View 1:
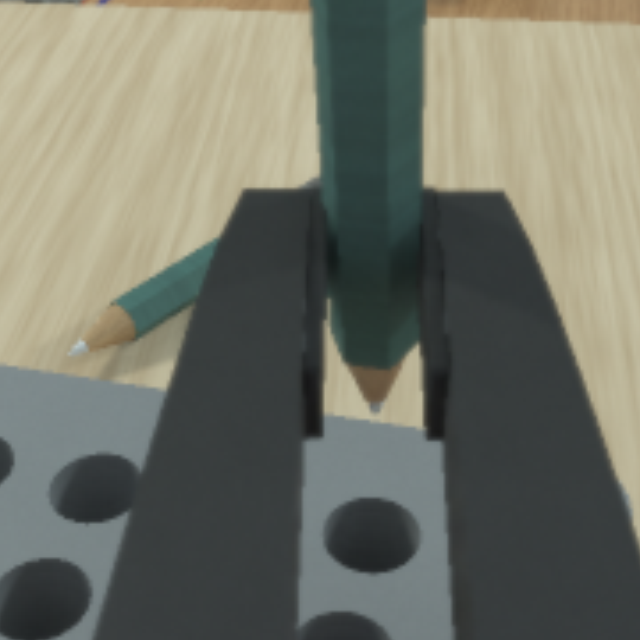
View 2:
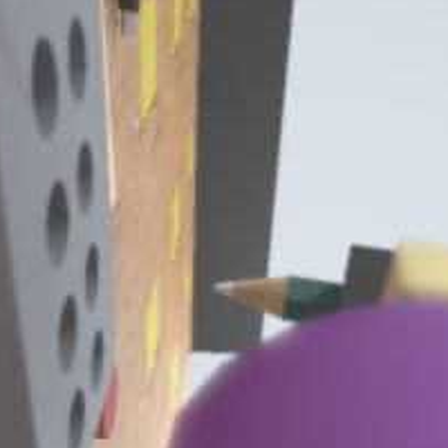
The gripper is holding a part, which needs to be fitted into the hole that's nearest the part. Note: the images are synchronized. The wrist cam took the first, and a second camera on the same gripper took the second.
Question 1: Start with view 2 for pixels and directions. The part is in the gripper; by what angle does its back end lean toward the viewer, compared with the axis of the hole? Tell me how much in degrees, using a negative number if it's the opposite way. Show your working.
If it were straight, the part would be seen about 89° from end-on
It's seen about 80° from end-on
Its back end leans 89 - 80 = 9° toward the viewer, so its leading end points away from the viewer
Final answer: 9
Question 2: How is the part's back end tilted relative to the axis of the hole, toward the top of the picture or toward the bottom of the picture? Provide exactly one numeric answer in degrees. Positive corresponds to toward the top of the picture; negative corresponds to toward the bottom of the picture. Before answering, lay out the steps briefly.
Leading end at (214, 287)
20 mm back along its center line: (311, 302)
If it were straight, that would be at (311, 292)
The difference has a component of 9.0 px toward the bottom of the picture
At about 4.82 px/mm, that's 9.0 / 4.82 = 1.9 mm
Its back end leans asin(1.9 / 20) = 5° that way, so its leading end points toward the top of the picture
Final answer: -5
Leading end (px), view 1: (375, 411)
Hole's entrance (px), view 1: (371, 534)
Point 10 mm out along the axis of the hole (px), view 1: (373, 484)
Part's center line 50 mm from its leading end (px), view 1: (369, 106)
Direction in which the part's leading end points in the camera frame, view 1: [0.05, 0.69, 0.72]
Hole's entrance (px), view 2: (92, 277)
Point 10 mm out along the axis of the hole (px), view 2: (144, 280)
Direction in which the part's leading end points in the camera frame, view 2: [-0.99, -0.15, -0.02]
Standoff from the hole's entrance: 24.1 mm
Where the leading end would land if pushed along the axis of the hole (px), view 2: (91, 279)
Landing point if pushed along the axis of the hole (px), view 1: (372, 538)
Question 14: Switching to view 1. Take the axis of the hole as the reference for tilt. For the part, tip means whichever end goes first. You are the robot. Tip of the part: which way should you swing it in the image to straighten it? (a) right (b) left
b
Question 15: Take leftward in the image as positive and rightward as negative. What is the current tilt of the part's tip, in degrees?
-2°
